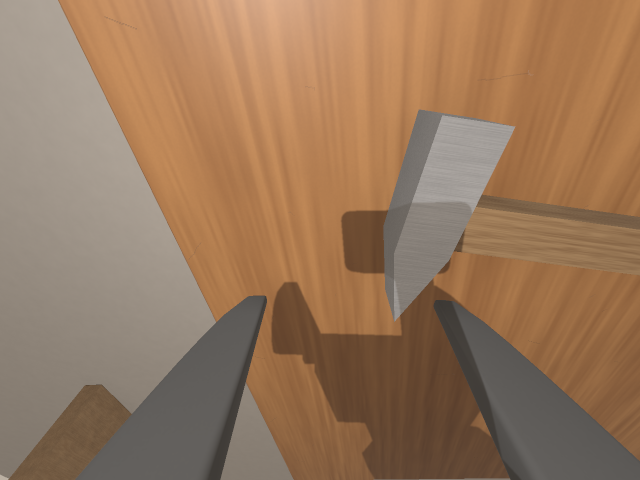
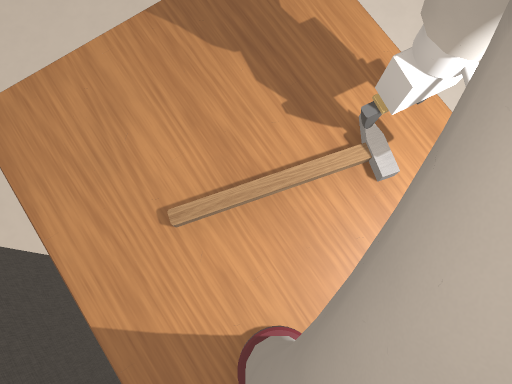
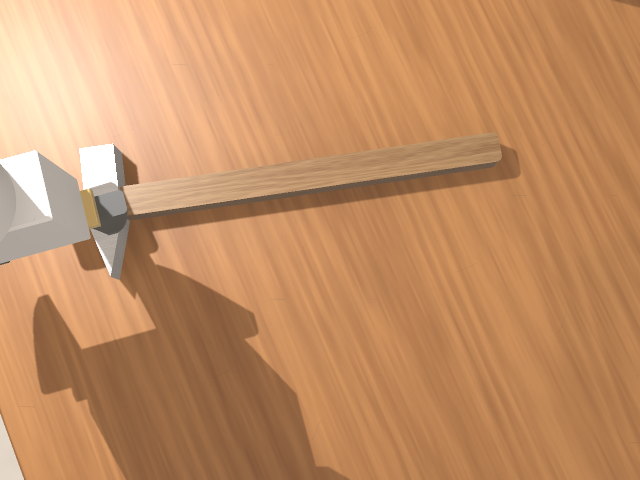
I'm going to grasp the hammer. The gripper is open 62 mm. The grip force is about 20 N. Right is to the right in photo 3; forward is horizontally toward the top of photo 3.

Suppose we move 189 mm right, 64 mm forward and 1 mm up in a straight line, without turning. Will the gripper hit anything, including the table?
No.
